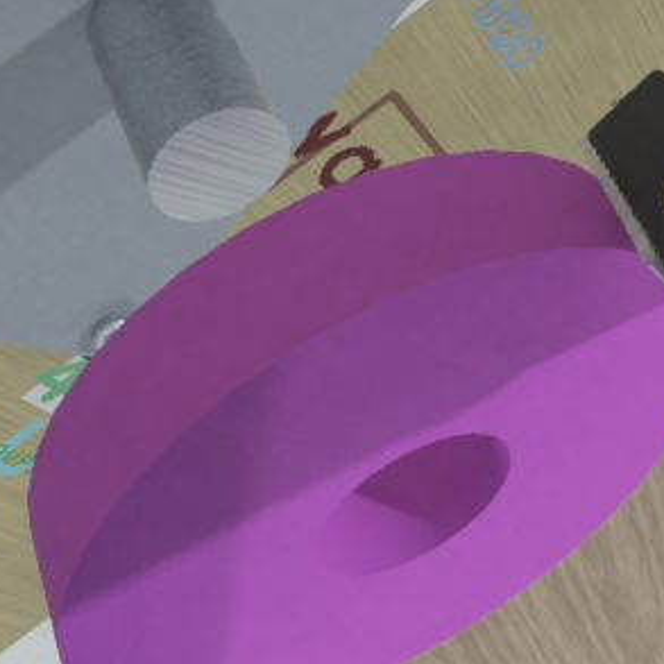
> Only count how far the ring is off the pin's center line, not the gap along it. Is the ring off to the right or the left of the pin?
It's off to the right.
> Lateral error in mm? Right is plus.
1.7 mm
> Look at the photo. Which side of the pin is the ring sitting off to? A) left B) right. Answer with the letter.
B
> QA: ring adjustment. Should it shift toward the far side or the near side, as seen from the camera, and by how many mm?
Far side, 2.8 mm
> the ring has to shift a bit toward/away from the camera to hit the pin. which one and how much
away, 2.8 mm
